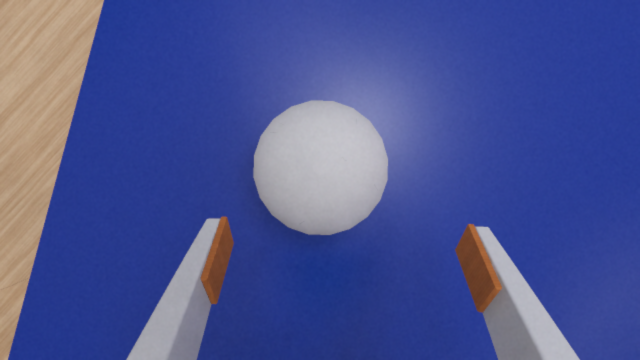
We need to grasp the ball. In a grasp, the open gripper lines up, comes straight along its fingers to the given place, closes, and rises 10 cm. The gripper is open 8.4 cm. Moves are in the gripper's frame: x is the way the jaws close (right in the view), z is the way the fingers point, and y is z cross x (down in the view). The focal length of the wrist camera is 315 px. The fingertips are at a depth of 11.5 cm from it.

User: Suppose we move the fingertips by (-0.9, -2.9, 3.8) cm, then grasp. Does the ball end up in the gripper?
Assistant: No.

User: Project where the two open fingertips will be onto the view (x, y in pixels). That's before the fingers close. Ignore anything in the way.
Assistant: (219, 105) and (432, 112)

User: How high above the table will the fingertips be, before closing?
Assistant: 6.2 cm

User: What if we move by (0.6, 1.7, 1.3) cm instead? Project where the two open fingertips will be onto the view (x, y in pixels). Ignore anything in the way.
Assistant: (258, 231) and (452, 237)
